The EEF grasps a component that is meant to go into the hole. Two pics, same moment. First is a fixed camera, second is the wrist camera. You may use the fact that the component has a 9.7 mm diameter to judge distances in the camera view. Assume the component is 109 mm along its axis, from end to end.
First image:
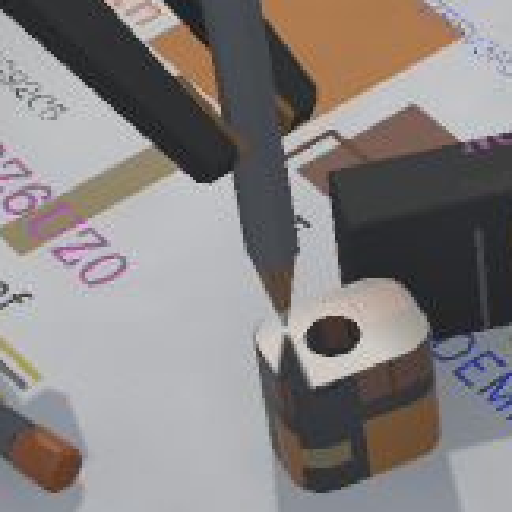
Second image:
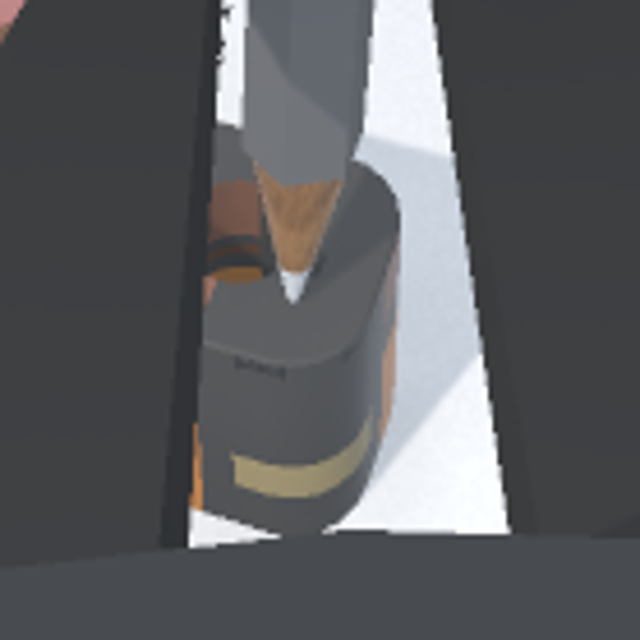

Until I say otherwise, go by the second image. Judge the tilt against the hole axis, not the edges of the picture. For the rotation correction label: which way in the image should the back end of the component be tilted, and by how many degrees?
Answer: Left, 3°

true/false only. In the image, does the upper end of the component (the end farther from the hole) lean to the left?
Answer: false

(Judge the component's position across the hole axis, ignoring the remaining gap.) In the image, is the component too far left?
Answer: No

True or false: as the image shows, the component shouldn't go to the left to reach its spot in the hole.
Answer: False

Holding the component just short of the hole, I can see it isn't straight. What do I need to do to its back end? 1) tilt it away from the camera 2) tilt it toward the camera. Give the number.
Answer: 2

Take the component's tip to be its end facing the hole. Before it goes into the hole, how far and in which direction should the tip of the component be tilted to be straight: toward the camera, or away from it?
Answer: 2° away from the camera

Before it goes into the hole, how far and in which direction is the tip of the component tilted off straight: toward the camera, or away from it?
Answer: 2° toward the camera

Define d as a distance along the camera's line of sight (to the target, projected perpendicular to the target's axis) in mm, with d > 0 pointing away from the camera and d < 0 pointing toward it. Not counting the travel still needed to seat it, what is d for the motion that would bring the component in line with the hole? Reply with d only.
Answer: 7.6

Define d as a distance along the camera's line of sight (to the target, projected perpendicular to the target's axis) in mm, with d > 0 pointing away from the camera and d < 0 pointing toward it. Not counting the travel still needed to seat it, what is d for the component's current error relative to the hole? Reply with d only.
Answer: -7.6

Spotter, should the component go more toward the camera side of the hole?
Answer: No
